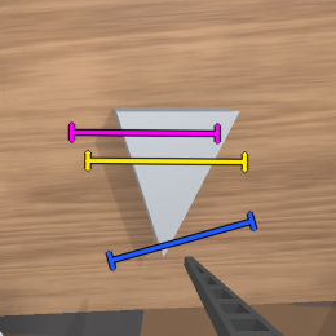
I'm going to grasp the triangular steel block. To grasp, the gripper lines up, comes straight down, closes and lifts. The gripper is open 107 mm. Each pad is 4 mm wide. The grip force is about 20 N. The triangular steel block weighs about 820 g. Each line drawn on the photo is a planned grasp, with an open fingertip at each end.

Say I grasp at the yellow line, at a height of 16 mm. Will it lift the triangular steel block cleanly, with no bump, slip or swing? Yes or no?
Yes
